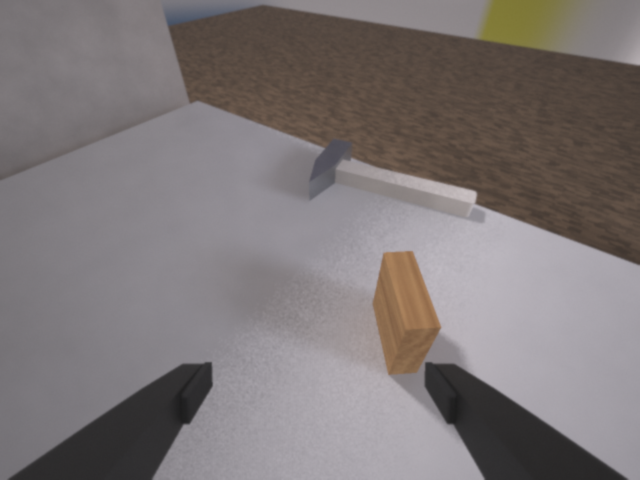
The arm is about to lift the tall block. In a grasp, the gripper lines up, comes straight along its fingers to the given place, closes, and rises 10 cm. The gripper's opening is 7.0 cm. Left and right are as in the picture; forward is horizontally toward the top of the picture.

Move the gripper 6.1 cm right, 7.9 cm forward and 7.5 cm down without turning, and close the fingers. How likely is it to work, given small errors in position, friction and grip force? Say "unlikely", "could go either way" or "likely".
likely

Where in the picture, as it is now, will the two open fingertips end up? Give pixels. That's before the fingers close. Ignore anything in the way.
[356, 299] and [460, 299]

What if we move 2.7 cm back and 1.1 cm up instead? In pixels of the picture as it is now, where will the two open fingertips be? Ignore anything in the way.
[176, 463] and [459, 463]

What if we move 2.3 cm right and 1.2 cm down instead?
[285, 387] and [480, 387]

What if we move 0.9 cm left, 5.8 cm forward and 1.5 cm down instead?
[228, 267] and [371, 267]

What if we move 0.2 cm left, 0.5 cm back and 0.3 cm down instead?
[206, 392] and [420, 392]

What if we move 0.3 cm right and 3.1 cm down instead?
[239, 404] and [414, 404]

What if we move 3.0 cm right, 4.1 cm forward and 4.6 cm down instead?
[308, 330] and [442, 330]
